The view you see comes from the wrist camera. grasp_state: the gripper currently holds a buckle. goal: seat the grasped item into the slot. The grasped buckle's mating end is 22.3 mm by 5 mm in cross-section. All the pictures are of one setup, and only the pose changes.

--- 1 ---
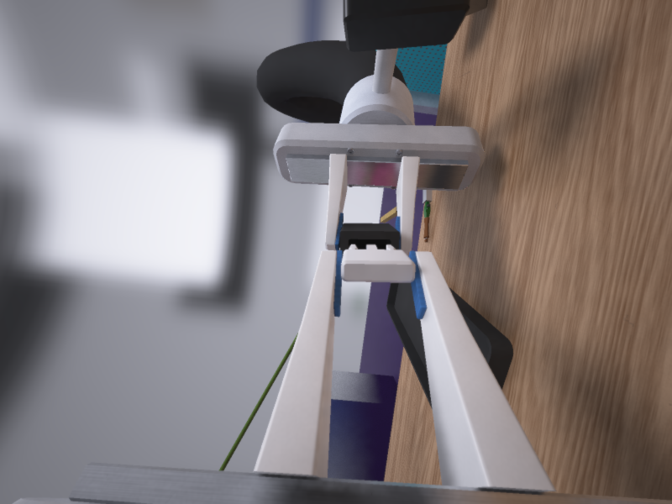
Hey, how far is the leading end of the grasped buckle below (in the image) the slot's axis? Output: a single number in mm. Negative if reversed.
0.0

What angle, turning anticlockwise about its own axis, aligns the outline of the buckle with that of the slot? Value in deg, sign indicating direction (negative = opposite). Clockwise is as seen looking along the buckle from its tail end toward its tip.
0

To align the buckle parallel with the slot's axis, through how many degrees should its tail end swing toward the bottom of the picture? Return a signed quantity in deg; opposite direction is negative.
0
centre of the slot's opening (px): (369, 244)
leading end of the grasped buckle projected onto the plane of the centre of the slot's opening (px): (369, 244)

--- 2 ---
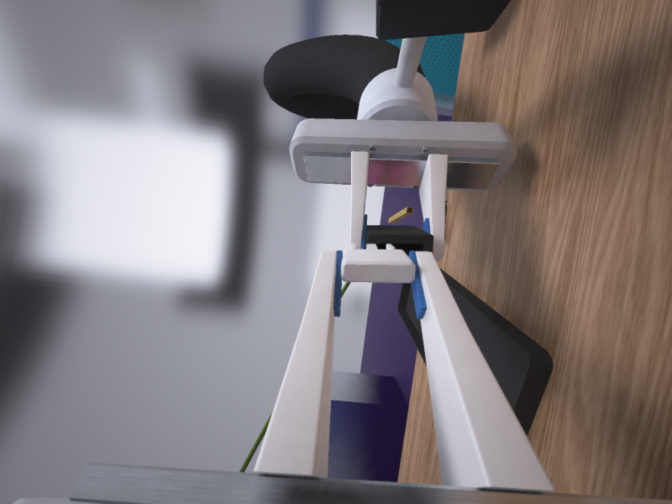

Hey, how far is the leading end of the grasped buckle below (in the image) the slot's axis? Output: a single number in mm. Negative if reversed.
-0.6

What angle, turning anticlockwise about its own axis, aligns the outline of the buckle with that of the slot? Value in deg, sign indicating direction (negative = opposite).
0

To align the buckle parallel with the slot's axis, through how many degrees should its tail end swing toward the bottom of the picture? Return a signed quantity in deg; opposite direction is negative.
-1
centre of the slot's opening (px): (400, 249)
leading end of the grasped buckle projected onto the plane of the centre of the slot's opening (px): (370, 248)

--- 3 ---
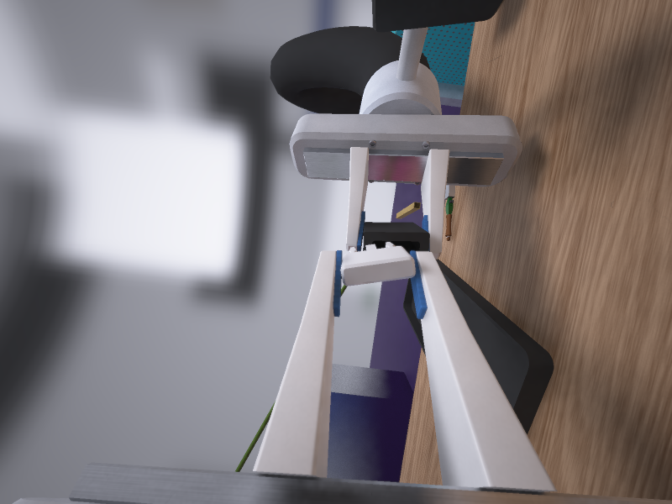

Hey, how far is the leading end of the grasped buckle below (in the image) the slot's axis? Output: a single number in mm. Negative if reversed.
1.2

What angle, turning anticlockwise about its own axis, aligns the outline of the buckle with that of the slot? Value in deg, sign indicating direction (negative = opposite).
-9

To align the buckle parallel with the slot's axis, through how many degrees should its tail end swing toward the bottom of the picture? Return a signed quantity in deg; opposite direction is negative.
1
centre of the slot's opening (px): (395, 247)
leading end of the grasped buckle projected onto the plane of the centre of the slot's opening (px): (370, 249)

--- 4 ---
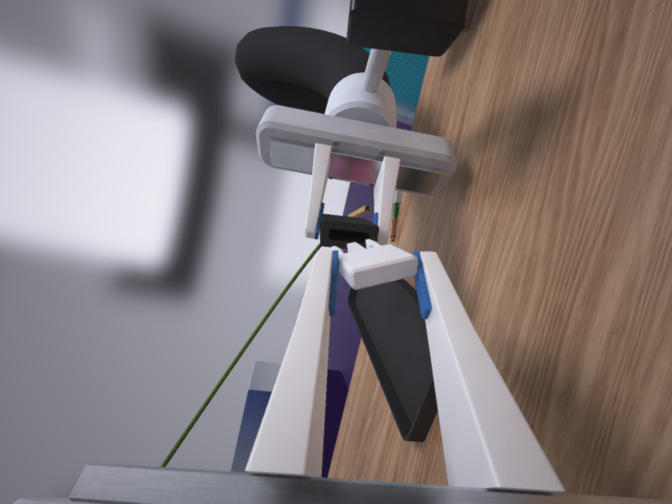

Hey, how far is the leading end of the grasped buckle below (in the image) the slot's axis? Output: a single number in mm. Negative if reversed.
2.6

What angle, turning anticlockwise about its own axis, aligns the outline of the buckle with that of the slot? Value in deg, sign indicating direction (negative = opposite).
-15

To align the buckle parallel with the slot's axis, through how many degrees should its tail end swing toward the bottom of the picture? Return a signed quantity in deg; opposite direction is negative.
-1
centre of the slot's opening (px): (349, 236)
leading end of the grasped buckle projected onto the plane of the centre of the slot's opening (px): (347, 240)

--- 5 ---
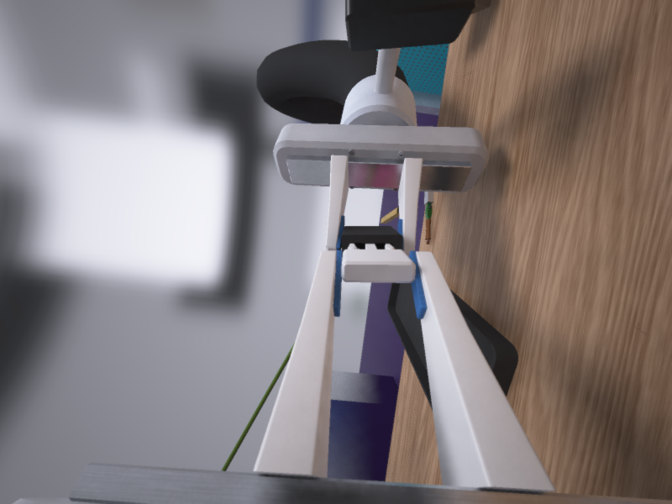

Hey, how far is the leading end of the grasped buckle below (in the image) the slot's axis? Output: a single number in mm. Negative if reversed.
-1.9

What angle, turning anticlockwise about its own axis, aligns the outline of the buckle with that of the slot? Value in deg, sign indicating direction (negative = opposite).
0

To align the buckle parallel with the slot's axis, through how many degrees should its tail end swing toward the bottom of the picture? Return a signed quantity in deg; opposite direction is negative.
-1
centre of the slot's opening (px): (371, 248)
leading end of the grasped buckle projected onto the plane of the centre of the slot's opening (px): (368, 245)

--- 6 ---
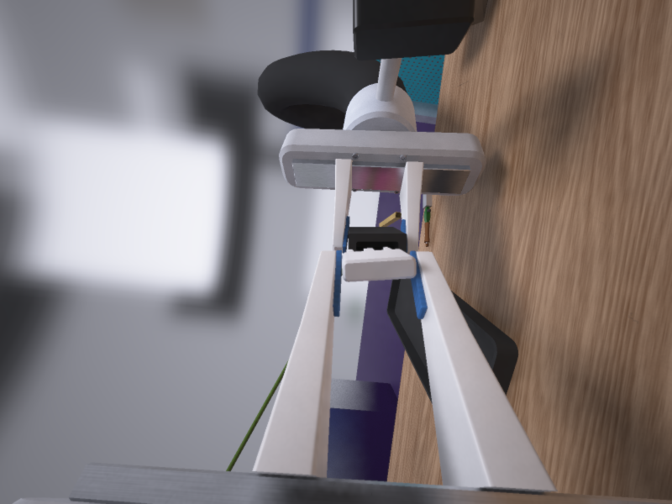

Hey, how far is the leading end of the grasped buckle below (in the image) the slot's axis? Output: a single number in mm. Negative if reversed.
0.6

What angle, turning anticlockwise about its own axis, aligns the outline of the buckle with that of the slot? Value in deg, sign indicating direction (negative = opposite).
-4

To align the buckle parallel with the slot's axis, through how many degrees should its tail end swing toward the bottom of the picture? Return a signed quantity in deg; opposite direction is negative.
3
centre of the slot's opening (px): (377, 247)
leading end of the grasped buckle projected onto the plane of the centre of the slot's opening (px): (366, 248)
